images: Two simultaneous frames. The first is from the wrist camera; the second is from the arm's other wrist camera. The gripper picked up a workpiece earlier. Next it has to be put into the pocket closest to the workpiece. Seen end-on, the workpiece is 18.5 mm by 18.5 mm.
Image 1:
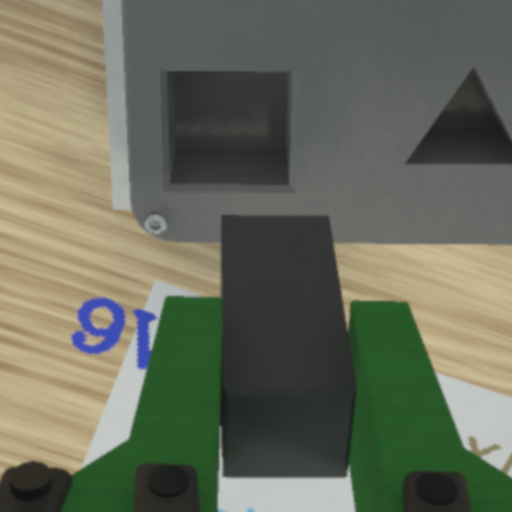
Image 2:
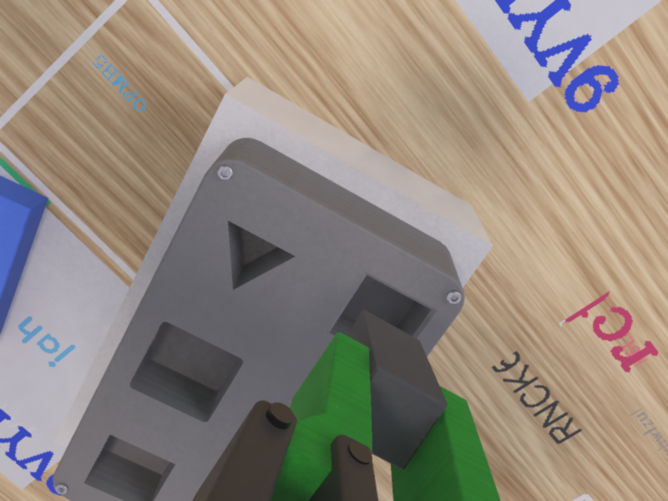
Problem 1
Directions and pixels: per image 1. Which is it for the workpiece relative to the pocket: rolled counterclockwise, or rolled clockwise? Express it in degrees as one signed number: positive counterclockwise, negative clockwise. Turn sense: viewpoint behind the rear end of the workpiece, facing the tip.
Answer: -1.0
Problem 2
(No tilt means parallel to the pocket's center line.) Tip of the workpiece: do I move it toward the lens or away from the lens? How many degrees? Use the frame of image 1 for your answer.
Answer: Away from the lens, 9.9°
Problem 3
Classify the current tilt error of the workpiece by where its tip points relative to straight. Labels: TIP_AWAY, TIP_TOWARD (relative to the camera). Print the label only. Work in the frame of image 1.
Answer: TIP_TOWARD
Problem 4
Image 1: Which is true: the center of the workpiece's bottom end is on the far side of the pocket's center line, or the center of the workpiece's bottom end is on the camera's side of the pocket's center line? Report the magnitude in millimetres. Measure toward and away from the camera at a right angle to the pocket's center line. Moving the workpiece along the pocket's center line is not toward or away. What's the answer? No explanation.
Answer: Far side, 8.3 mm
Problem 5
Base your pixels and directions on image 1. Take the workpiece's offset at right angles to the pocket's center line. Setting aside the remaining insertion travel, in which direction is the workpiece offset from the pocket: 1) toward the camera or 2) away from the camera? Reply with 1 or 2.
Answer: 2
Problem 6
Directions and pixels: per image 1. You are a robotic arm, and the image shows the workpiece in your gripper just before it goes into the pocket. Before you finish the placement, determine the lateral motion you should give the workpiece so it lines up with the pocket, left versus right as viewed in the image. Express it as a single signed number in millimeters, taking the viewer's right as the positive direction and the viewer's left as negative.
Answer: -8.2 mm
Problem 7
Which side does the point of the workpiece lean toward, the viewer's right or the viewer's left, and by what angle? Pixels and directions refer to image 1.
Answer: The viewer's left, 1.7°
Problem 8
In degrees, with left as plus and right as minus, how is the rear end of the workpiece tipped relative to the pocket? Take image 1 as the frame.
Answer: -1.7°
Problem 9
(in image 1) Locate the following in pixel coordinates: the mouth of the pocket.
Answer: [229, 131]
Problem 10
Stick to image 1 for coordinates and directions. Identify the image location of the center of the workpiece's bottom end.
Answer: [272, 254]
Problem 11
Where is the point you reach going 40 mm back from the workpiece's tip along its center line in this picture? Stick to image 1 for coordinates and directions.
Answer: [287, 433]
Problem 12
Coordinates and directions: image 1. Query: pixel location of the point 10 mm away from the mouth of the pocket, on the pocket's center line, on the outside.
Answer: [228, 150]
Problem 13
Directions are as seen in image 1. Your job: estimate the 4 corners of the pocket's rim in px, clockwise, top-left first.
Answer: [166, 73], [292, 73], [289, 187], [169, 186]
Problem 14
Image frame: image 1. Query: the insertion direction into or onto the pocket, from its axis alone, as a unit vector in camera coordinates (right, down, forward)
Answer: [0.03, -0.38, 0.93]
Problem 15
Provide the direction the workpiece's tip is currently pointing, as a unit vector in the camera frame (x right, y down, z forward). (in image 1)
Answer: [0.00, -0.53, 0.85]
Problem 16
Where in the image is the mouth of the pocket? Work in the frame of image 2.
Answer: [379, 323]
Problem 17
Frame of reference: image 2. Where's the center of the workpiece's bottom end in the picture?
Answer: [374, 351]
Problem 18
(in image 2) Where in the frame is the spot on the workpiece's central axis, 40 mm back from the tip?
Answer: [390, 418]
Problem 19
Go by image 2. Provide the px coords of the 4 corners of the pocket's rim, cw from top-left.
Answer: [366, 276], [431, 311], [392, 367], [328, 334]
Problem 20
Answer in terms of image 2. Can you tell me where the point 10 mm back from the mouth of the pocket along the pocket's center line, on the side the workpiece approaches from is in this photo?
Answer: [380, 337]
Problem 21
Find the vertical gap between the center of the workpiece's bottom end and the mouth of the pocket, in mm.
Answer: 37.0 mm
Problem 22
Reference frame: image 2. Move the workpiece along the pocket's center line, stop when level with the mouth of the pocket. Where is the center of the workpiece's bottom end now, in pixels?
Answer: [371, 293]
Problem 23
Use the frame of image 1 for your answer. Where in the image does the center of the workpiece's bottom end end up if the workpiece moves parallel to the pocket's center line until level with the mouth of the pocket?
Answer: [268, 167]
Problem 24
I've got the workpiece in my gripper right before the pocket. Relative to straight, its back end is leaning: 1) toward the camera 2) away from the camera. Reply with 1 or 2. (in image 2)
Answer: 1
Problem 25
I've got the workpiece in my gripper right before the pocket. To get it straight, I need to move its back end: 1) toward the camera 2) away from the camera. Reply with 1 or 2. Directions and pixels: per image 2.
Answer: 2
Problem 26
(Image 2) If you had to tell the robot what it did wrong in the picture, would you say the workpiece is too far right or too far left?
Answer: I'd say it's too far left.
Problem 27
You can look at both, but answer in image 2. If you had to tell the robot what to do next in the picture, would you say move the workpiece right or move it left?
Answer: I'd say move it right.
